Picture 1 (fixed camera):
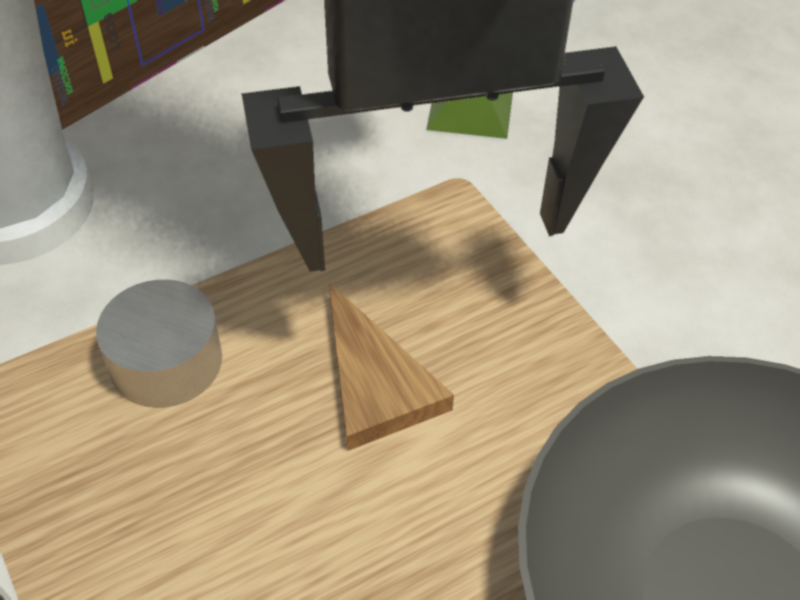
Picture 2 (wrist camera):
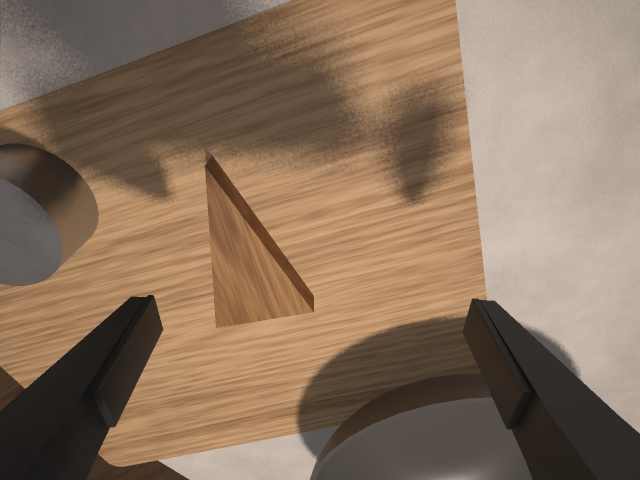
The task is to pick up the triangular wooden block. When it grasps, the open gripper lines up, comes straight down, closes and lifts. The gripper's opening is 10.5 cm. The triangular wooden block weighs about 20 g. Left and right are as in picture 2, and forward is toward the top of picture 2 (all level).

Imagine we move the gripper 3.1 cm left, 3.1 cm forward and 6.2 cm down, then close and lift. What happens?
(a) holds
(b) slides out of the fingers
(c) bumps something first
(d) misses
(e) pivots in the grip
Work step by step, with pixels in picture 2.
Open fingertips: [124, 163] and [362, 167]
Their height above the table: 0.6 cm
Way in: clear.
The fingers overlap it by 0.7 cm from their tips.
Width at the pads: 0.5 cm
Once gripped, the pads press on it about 15° from head-on.
Weight: about 20 g
Center of mass: [249, 269], 5.4 cm horizontally from the middle of where it's gripped
The pads can hold that.
Answer: a

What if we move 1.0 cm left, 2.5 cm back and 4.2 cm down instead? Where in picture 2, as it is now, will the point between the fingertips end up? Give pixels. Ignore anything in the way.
[294, 293]

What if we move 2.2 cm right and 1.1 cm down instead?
[374, 293]

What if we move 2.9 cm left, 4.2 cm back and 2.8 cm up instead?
[229, 466]

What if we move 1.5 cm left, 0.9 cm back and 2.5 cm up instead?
[262, 393]

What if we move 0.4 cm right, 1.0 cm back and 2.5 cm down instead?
[323, 289]

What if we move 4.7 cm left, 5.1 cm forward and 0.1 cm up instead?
[137, 175]

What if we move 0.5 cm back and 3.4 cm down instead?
[314, 267]
